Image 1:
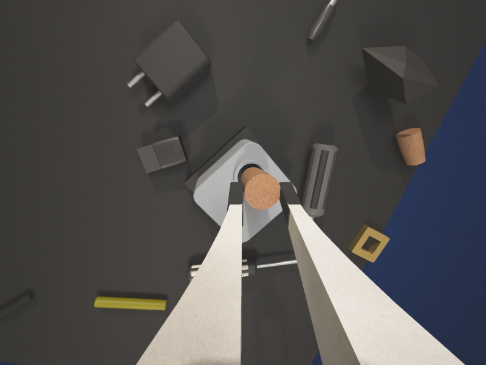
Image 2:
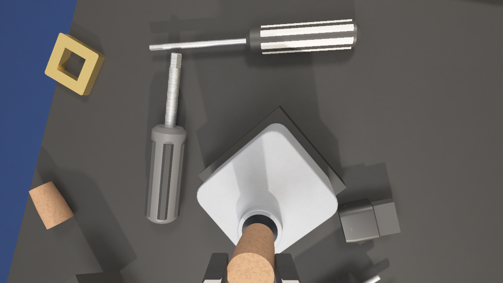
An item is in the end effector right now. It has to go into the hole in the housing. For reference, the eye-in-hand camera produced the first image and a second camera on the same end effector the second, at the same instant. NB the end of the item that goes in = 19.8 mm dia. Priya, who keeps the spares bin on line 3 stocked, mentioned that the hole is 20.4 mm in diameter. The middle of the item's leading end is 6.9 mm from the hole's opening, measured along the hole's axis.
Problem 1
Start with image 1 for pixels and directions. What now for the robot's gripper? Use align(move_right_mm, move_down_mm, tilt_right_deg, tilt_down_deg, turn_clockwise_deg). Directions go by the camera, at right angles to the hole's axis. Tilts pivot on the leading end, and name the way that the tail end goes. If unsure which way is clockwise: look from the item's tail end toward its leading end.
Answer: align(0.0, 0.2, 0, 0, 0)
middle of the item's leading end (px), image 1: [253, 179]
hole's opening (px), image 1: [251, 177]
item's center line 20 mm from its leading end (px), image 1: [258, 186]
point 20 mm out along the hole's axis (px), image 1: [256, 183]
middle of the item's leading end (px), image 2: [258, 237]
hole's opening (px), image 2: [259, 231]
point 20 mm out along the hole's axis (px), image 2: [255, 250]
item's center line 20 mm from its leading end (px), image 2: [253, 258]
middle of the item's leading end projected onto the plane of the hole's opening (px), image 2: [259, 231]
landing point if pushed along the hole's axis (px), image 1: [251, 177]

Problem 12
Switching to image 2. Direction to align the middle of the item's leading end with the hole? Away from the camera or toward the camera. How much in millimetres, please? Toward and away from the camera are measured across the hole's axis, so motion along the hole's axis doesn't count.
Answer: 0.2 mm toward
